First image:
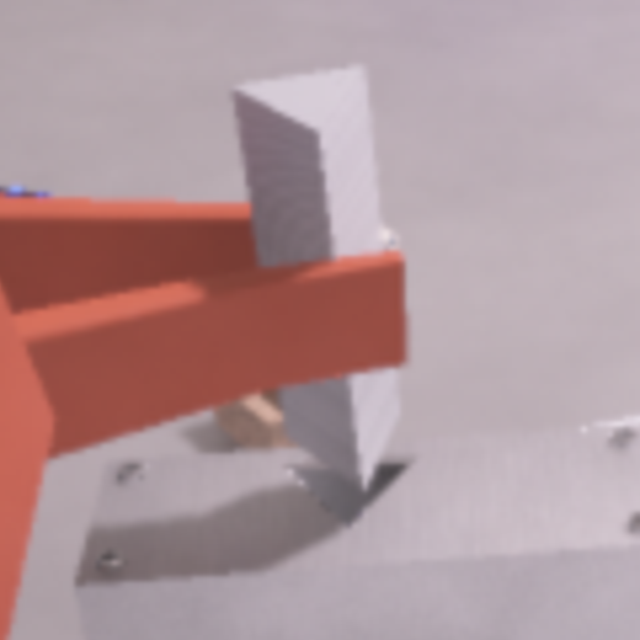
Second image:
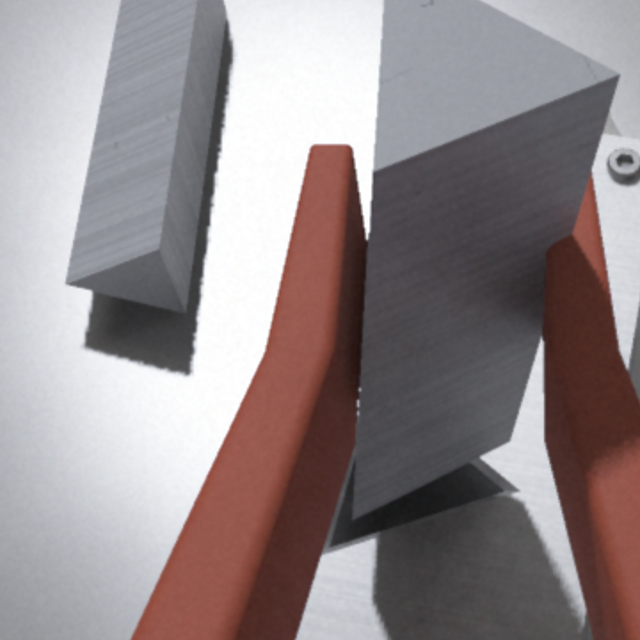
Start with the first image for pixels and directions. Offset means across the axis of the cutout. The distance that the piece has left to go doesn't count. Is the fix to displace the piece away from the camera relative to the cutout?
Yes

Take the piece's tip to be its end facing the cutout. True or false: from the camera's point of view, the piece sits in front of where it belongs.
True

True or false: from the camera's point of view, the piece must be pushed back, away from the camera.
True

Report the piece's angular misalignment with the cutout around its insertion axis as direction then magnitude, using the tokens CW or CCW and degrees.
CCW 11

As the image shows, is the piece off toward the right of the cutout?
Yes

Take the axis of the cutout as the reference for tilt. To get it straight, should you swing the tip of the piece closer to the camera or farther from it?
closer

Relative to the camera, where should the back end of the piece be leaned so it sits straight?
Away from the camera
